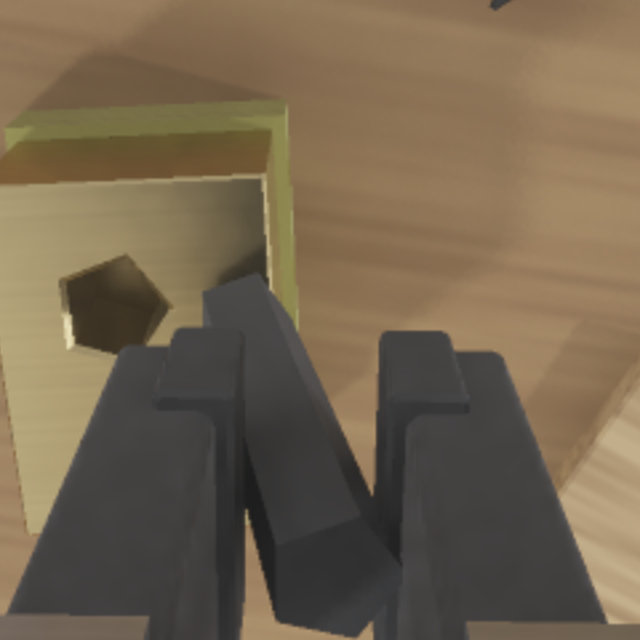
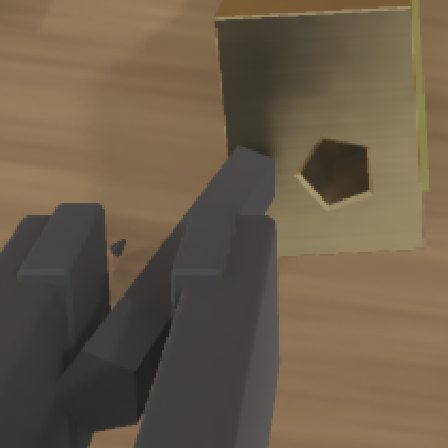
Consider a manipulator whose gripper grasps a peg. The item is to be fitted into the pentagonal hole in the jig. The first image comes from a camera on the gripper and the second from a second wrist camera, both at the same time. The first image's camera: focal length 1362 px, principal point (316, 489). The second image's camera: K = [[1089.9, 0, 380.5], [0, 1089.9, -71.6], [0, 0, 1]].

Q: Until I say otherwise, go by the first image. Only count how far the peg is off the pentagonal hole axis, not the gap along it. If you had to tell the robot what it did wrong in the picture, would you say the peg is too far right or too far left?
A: I'd say it's too far right.
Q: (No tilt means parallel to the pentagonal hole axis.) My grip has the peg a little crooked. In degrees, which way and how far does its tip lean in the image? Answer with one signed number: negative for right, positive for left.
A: 9°
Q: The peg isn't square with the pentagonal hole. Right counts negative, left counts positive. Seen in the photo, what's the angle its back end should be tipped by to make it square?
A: 9°
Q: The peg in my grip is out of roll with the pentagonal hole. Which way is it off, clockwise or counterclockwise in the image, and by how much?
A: Clockwise, by 4°.
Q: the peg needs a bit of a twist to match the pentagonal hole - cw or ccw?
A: ccw
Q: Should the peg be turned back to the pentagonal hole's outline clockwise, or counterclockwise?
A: counterclockwise
